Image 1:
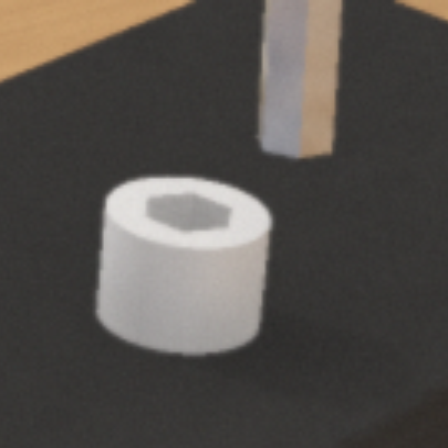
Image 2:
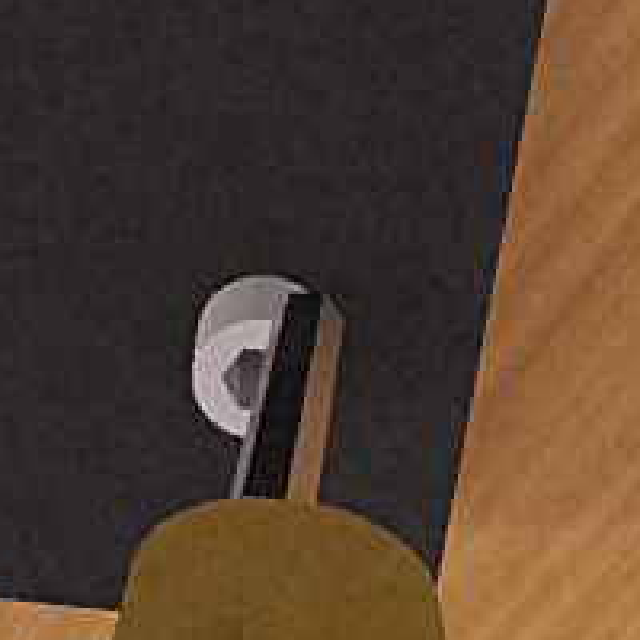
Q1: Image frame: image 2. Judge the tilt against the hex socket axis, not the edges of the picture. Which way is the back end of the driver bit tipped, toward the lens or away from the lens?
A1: Toward the lens
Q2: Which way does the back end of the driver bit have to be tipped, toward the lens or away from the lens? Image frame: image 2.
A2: Away from the lens
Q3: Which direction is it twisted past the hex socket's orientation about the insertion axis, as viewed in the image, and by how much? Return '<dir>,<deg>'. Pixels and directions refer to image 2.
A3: counterclockwise,11
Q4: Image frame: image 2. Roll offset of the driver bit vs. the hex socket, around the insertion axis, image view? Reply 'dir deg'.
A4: ccw 11
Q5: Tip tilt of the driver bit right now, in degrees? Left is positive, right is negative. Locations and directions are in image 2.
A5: -5°
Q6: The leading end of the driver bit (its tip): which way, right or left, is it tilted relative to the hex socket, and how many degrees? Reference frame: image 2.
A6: Right, 5°
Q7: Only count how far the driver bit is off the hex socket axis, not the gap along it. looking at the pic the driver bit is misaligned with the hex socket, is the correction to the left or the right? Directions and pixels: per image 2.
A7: to the left
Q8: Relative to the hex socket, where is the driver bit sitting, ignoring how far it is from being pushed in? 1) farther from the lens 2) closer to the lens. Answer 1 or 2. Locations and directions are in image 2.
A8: 2
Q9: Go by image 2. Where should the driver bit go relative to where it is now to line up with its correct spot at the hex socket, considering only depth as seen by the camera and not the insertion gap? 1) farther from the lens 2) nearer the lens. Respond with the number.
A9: 1
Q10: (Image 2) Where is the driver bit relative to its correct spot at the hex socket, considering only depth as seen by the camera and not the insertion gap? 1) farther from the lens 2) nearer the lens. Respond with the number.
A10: 2
